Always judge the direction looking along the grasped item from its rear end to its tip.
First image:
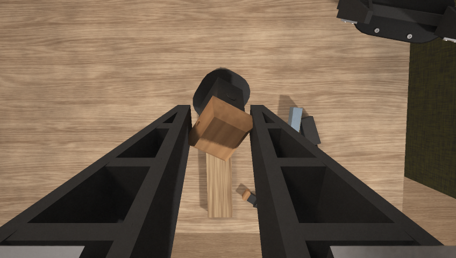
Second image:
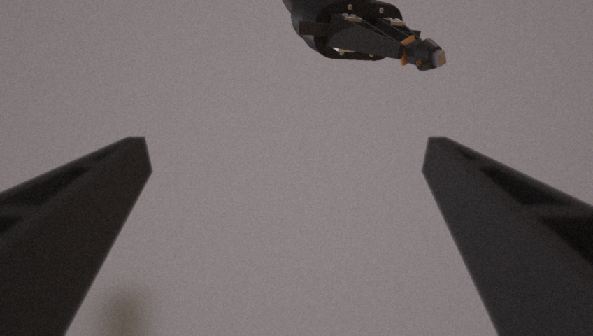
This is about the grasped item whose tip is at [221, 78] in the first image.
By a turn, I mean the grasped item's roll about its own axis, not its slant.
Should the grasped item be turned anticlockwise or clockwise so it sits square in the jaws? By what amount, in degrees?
31° anticlockwise

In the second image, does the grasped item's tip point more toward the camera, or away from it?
Toward

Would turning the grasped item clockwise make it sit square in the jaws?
No
